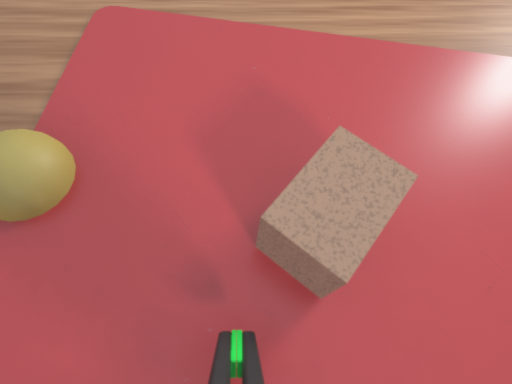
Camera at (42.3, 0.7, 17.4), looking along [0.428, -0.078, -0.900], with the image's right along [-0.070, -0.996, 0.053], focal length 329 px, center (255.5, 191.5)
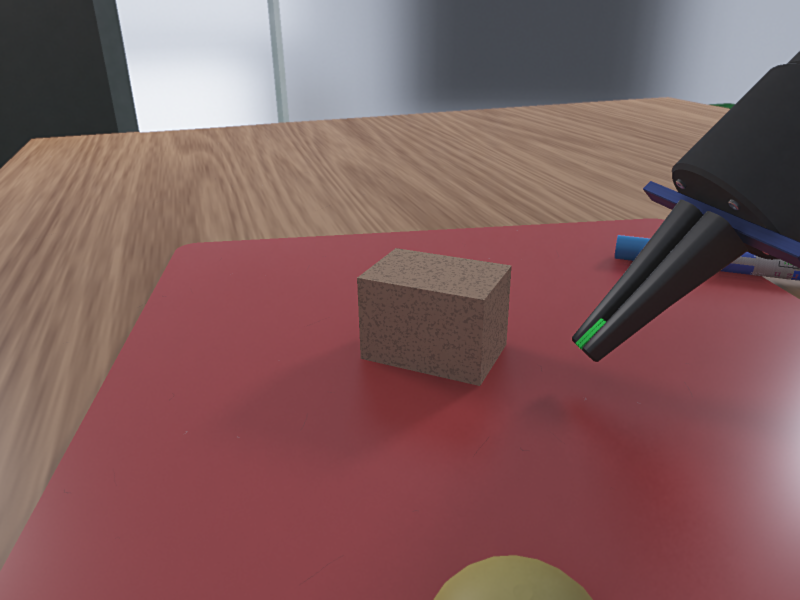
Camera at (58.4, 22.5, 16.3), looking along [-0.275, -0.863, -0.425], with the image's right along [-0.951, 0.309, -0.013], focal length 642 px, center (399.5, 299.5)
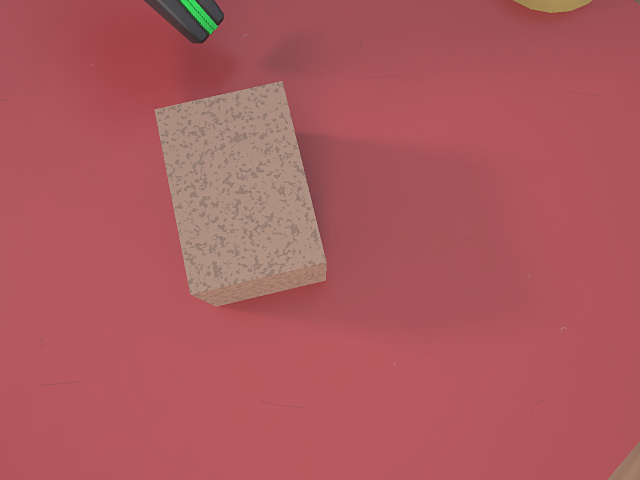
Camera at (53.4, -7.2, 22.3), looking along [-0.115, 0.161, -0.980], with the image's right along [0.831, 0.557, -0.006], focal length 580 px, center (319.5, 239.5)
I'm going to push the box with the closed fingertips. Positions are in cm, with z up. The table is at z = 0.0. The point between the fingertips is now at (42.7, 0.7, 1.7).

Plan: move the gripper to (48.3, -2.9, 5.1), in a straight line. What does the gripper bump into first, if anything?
The box

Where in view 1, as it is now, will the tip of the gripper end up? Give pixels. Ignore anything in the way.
(316, 184)
